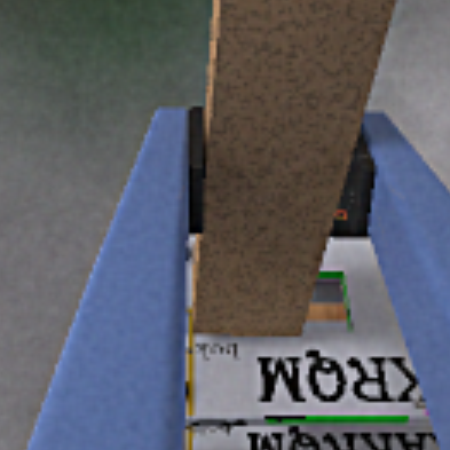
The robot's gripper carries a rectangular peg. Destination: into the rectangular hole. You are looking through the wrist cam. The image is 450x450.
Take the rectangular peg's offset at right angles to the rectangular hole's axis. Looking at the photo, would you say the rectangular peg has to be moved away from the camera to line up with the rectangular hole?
Yes
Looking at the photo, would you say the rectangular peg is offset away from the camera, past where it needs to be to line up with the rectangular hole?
No
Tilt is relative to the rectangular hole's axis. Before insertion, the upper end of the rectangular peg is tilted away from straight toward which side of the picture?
Right
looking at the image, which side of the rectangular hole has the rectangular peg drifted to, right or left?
left
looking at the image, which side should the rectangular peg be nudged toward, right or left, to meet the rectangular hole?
right
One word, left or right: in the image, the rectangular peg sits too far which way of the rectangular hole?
left
